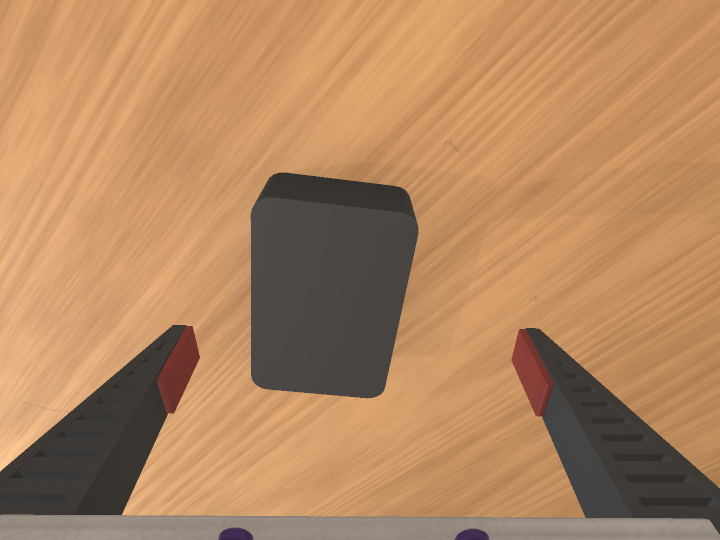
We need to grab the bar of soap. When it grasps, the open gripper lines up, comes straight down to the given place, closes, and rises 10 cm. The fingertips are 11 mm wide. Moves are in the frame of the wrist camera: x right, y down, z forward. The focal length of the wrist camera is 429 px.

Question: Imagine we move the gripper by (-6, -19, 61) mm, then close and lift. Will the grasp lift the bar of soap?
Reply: Yes

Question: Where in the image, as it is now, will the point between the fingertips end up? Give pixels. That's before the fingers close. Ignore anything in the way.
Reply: (343, 271)

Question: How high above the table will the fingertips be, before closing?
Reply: 9 mm

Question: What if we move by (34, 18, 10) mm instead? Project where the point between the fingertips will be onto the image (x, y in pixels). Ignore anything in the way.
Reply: (473, 399)

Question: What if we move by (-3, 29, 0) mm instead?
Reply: (345, 448)

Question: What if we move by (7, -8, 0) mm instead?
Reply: (380, 314)

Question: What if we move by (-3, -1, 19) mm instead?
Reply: (346, 329)

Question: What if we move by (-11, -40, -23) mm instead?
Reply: (302, 176)

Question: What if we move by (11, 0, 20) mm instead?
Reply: (390, 332)

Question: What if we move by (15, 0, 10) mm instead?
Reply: (408, 337)

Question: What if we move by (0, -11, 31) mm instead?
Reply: (357, 296)
